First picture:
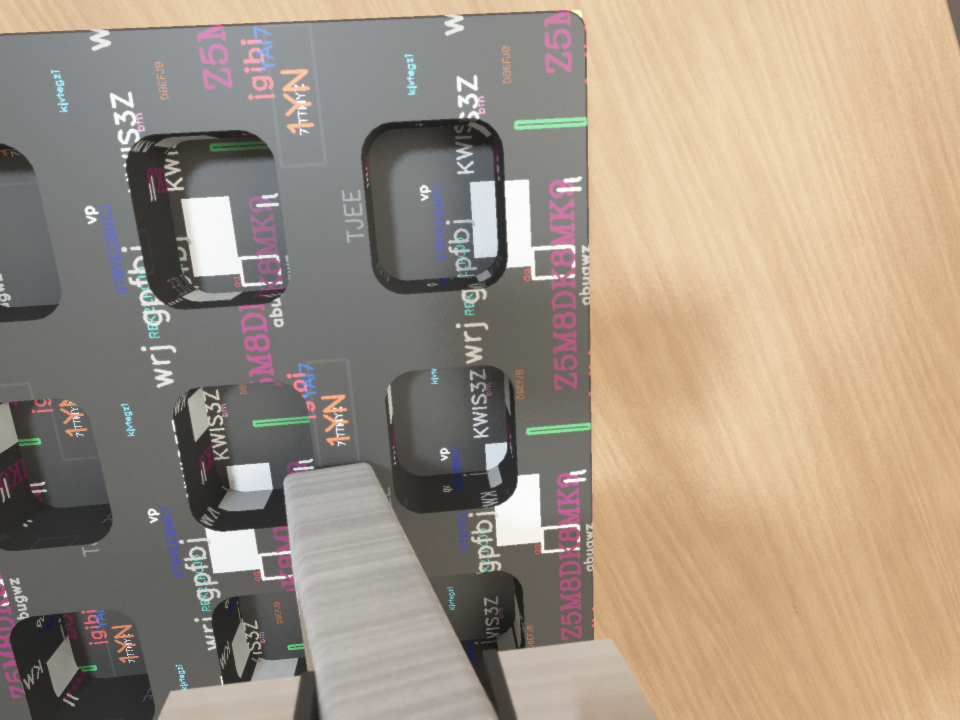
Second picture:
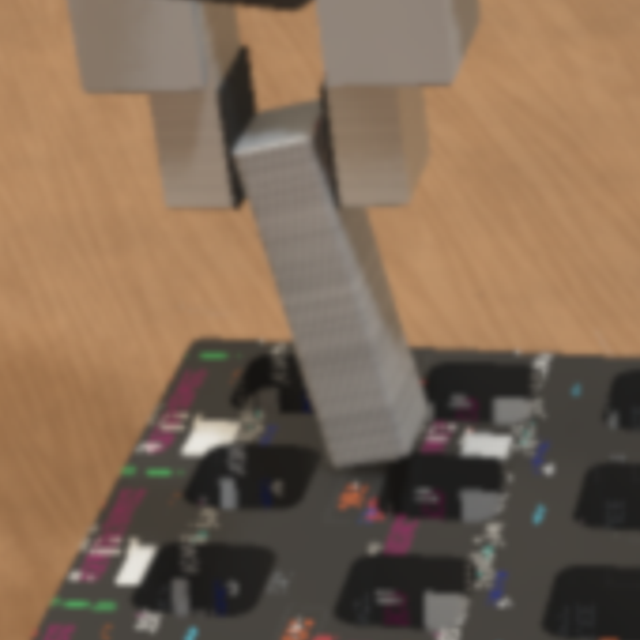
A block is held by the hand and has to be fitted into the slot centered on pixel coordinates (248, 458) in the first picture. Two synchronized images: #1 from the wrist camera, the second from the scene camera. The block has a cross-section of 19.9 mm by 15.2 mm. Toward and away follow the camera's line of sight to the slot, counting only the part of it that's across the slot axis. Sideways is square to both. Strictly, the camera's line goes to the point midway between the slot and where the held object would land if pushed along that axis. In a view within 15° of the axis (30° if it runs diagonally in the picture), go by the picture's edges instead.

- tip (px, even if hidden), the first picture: x=332, y=518
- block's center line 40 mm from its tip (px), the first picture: x=374, y=660
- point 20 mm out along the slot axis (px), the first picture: x=214, y=513
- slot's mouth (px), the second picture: x=444, y=486
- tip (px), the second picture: x=381, y=439
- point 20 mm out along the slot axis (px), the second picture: x=442, y=387
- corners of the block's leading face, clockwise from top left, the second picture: x=356, y=423, x=426, y=411, x=406, y=456, x=335, y=468
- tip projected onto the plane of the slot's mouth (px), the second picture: x=381, y=455
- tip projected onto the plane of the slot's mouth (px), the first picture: x=334, y=510
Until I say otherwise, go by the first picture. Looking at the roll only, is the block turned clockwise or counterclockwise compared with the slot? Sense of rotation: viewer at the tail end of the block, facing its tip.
clockwise
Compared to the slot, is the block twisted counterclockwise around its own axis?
no
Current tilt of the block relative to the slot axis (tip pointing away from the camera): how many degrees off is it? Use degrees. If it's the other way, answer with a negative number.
8
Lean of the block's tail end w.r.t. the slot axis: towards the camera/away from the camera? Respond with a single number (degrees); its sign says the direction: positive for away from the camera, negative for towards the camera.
-8
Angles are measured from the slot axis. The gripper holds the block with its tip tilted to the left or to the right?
The tip is tilted to the left.
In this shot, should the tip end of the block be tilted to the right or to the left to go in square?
It should be tilted to the right.
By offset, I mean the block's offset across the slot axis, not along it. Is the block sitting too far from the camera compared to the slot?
Yes
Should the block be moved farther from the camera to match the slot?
No
